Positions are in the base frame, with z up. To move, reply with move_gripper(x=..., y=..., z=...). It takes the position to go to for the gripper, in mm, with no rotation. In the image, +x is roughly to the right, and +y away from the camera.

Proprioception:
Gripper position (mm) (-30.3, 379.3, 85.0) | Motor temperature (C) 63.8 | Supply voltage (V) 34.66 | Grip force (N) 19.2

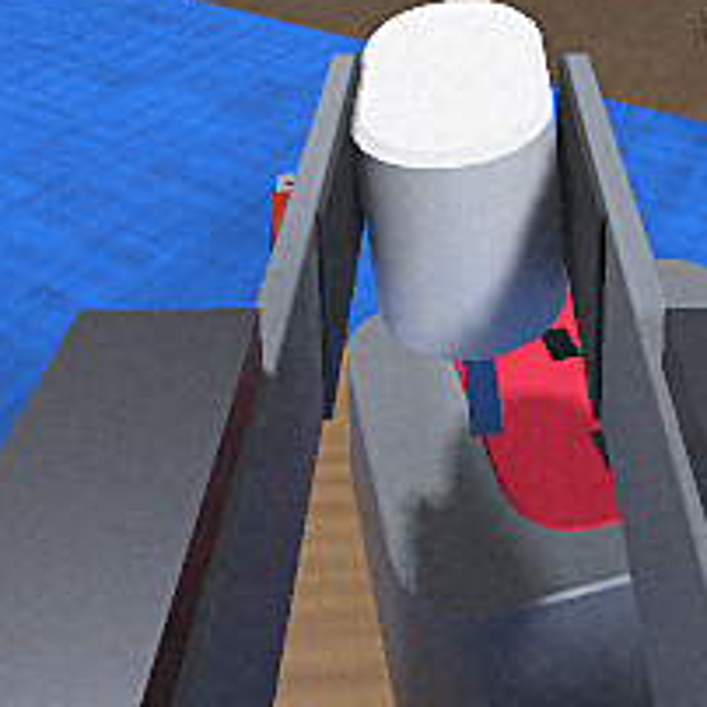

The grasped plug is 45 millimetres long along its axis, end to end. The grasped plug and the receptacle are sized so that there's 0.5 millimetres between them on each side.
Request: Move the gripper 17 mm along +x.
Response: move_gripper(x=-13.3, y=379.3, z=85.0)
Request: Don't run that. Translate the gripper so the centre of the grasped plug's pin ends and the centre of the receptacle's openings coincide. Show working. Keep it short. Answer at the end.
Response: Now at (-30.3, 379.3, 85.0)
Move by (16.6, 12.3, -18.1)
x: -30.3 + 16.6 = -13.7
y: 379.3 + 12.3 = 391.6
z: 85.0 - 18.1 = 66.9
Final answer: move_gripper(x=-13.7, y=391.6, z=66.9)
